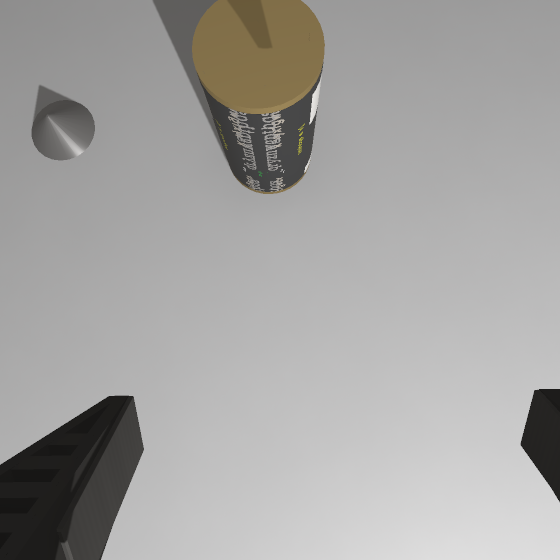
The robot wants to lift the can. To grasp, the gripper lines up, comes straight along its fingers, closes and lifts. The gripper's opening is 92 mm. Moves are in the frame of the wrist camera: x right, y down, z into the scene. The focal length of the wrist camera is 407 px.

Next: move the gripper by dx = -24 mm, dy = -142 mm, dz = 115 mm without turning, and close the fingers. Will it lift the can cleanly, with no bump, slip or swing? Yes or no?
Yes

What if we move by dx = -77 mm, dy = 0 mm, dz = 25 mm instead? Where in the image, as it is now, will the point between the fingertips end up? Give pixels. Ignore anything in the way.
(64, 391)

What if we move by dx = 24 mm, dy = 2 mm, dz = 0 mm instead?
(433, 429)

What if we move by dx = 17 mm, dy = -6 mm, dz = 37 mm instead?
(370, 363)

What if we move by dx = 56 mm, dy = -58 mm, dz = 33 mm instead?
(494, 202)
